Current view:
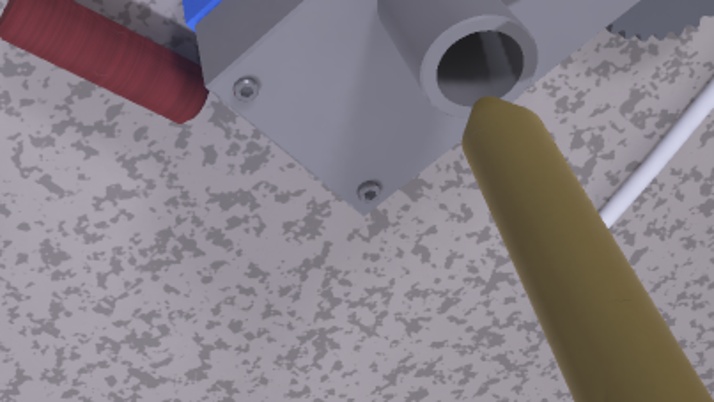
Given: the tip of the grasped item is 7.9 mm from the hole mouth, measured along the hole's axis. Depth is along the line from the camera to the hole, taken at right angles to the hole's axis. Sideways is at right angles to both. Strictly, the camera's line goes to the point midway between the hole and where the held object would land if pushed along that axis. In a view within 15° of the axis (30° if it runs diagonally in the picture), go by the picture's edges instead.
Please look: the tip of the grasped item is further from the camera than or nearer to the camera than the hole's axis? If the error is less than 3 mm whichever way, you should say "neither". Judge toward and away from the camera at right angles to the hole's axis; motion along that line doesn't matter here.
neither

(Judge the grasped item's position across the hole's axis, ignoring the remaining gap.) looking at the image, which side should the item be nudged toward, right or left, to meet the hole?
right

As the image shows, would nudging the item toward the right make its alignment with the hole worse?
No

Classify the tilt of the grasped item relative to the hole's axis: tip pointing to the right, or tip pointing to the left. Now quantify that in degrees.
5° right

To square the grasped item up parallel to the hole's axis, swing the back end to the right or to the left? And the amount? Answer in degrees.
5° right

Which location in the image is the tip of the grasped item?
x=487, y=108

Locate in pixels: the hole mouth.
x=480, y=69

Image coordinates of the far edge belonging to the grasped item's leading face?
x=494, y=118

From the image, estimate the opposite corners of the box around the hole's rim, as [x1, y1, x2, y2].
[436, 30, 523, 106]

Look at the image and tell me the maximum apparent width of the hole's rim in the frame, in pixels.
91

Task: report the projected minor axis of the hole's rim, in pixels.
71

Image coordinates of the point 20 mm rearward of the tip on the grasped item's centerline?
x=537, y=203

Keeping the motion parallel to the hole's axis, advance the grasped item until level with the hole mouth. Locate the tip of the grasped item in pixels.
x=466, y=79

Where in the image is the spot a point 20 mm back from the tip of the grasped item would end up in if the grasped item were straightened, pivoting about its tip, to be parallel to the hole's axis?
x=553, y=202
